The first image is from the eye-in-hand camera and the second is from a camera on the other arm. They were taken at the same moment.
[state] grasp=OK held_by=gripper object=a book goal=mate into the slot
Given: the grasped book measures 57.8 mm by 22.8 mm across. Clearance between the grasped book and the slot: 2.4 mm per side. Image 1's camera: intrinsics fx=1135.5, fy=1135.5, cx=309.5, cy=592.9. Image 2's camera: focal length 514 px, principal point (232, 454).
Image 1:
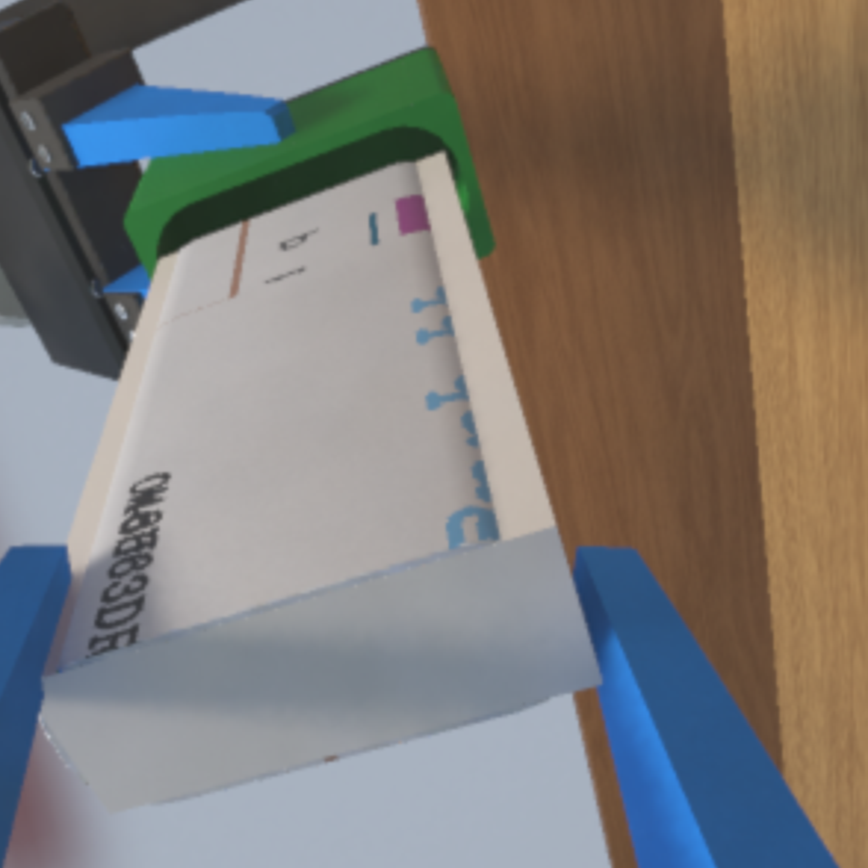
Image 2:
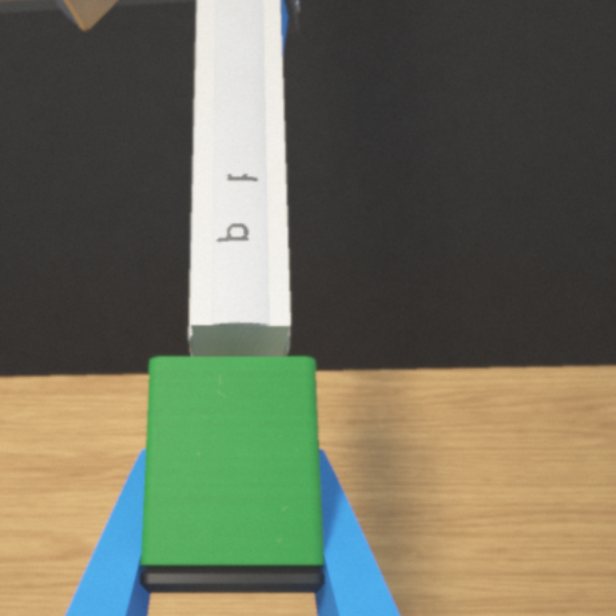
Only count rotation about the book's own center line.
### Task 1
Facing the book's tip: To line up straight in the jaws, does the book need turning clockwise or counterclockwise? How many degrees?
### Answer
counterclockwise, 21°
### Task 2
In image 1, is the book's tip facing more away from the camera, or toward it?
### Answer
away
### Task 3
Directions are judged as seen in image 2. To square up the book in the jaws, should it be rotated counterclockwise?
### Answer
yes
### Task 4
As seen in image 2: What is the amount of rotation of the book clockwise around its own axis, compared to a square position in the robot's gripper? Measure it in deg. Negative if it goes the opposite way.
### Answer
21
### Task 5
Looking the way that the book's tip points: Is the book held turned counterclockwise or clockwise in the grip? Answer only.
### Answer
counterclockwise
